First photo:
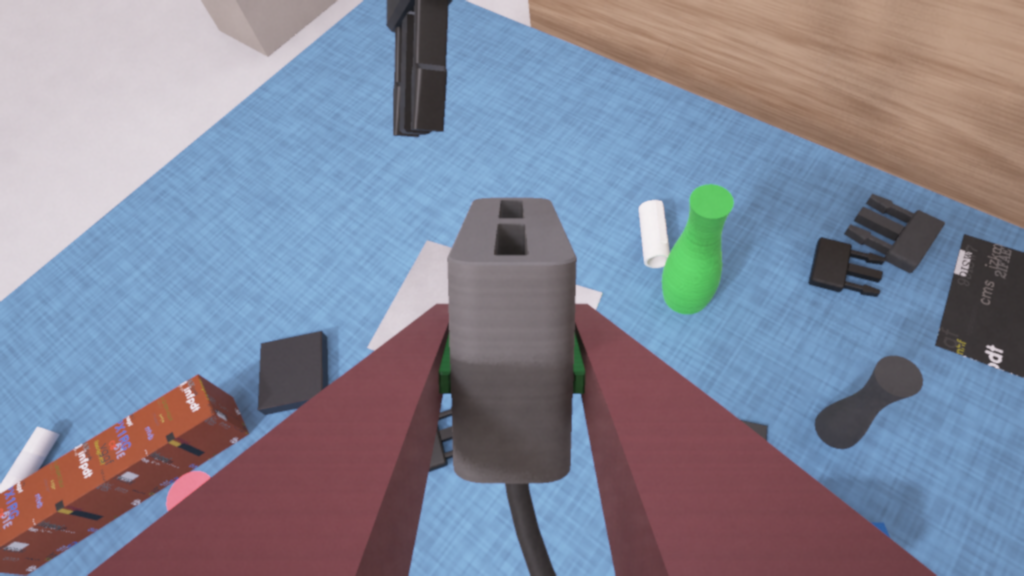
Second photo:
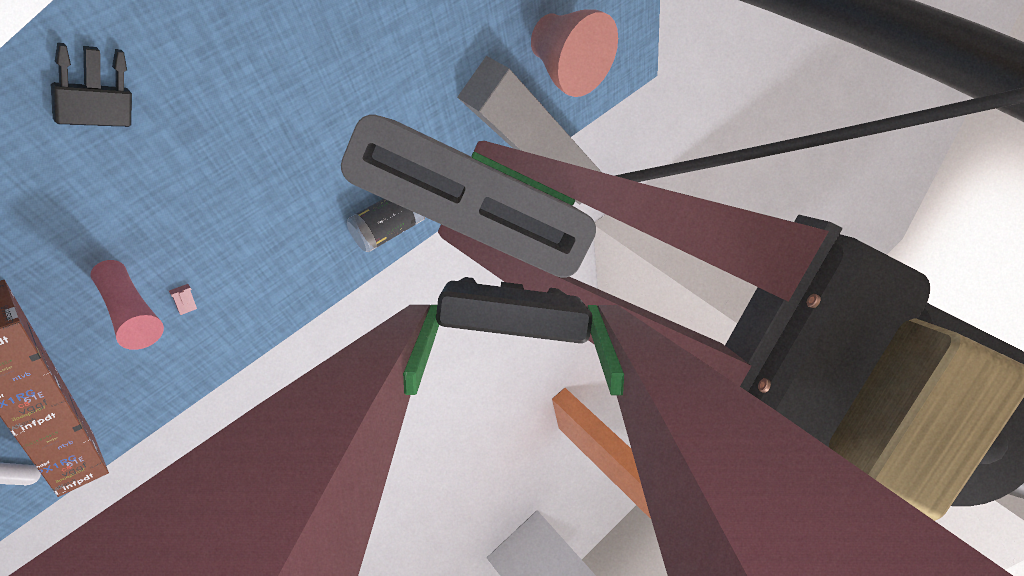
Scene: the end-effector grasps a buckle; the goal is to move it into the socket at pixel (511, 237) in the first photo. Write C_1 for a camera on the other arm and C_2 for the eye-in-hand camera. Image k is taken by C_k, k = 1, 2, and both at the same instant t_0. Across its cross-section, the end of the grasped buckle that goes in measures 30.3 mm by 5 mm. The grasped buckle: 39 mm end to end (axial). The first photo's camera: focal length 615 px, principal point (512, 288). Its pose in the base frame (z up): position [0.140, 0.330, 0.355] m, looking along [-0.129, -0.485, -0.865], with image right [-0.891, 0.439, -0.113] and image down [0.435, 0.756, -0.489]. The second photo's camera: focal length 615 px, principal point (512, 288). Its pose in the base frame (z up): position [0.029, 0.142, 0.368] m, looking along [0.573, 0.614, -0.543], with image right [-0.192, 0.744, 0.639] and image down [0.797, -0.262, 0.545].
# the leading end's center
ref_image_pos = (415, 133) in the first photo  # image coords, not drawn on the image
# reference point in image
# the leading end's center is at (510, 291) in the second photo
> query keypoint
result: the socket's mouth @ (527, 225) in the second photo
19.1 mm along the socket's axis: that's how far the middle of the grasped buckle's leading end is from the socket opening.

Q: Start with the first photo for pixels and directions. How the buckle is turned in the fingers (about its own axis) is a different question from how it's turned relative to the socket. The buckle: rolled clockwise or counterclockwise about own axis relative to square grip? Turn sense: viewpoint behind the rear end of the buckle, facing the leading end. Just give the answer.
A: clockwise
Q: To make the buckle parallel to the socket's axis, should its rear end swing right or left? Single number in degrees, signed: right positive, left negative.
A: -4
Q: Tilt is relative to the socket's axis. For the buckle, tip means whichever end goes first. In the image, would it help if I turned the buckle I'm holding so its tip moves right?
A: Yes
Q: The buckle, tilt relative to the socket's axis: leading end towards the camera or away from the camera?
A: towards
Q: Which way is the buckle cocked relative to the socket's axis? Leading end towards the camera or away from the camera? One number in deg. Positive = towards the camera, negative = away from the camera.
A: 5
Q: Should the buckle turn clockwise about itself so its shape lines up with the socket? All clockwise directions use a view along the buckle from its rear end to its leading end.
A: yes
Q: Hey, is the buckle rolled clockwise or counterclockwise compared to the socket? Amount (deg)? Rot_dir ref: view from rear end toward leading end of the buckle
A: 18° counterclockwise
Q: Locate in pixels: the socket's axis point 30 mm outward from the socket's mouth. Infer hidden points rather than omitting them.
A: (511, 69)
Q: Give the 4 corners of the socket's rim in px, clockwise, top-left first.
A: (497, 223), (524, 223), (528, 255), (493, 255)
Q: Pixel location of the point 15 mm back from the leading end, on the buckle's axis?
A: (418, 45)
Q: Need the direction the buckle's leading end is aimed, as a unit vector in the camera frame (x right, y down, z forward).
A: [-0.06, 0.98, 0.18]
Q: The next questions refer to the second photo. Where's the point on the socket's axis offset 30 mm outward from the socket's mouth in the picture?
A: (540, 241)
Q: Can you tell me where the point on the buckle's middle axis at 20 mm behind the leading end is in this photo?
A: (512, 303)
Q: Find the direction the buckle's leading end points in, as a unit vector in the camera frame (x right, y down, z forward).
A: [-0.02, -0.14, 0.99]
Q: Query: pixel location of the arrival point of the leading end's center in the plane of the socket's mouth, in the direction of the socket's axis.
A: (505, 276)
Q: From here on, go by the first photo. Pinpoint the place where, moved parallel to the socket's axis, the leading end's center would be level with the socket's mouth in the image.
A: (419, 238)
